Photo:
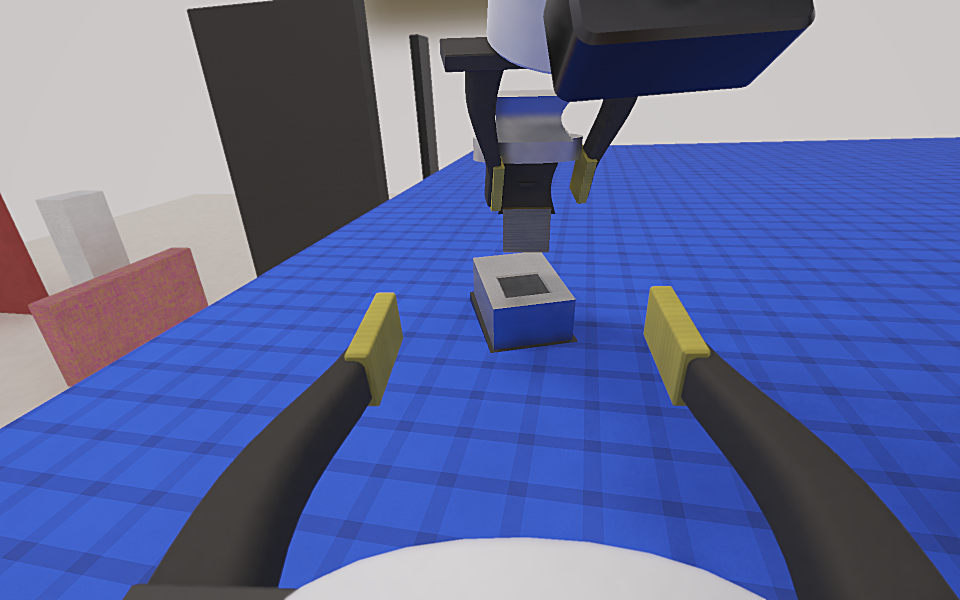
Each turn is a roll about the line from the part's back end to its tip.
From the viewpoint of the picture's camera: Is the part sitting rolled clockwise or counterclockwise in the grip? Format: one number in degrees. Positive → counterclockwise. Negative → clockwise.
-13
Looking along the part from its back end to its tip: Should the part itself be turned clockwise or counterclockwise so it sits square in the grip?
counterclockwise
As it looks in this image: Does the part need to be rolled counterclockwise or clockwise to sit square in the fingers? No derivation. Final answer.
counterclockwise
